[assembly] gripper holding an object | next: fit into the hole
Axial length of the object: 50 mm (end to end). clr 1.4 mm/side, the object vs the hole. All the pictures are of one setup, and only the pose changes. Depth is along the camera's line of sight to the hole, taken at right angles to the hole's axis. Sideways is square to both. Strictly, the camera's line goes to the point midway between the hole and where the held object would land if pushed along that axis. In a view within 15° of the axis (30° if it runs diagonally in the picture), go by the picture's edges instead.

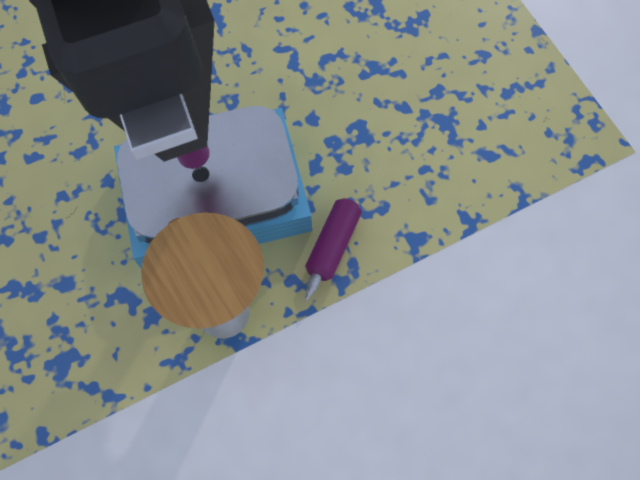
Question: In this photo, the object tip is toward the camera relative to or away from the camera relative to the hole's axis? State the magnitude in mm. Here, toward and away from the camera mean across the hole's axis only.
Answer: 1.3 mm away
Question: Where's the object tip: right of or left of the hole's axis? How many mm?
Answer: 0.5 mm right
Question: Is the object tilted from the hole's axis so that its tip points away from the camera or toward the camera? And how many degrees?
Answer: 2° away
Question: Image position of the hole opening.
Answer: [200, 174]
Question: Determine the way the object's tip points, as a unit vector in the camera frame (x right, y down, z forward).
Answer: [0.04, 0.33, 0.94]

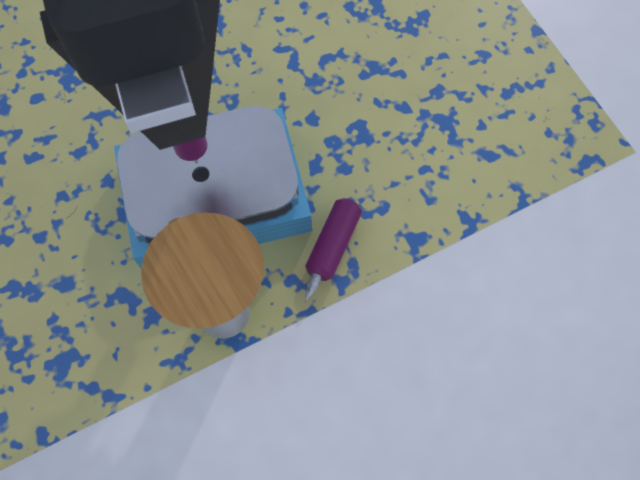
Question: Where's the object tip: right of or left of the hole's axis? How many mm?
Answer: 0.1 mm right
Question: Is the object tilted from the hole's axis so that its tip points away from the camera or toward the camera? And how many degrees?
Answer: 0°
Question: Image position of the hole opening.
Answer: [200, 174]
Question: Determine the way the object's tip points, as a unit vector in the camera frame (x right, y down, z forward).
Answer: [0.01, 0.36, 0.93]
